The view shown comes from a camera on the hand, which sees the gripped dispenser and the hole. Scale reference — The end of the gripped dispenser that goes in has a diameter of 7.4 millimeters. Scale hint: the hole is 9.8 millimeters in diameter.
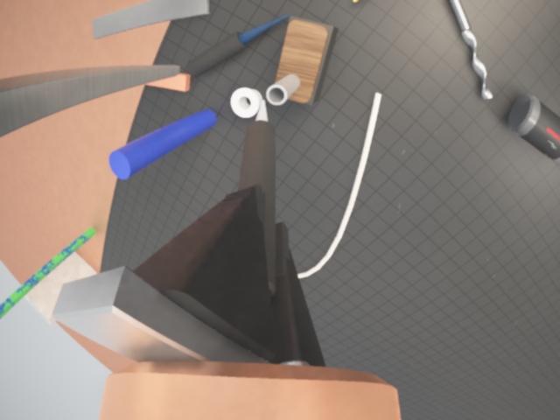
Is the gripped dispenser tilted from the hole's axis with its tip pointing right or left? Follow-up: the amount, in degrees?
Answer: 12 degrees left
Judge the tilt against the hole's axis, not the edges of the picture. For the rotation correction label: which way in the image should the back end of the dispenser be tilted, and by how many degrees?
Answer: Left, 12°
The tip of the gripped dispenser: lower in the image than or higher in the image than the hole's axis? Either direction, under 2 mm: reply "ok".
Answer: ok
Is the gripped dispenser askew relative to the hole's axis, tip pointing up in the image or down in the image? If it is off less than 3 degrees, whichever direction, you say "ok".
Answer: up
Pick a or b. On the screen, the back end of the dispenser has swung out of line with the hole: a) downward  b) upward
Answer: a
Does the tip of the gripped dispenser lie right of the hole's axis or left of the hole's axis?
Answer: left
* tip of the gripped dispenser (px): [263, 101]
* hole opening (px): [276, 95]
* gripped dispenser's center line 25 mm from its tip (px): [261, 124]
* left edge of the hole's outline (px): [268, 94]
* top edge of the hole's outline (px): [276, 87]
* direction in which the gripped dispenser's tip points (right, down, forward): [0.00, -0.73, 0.68]
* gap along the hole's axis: 20.7 mm
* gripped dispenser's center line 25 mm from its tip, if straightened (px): [249, 112]
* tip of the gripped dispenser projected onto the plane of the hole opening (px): [272, 94]
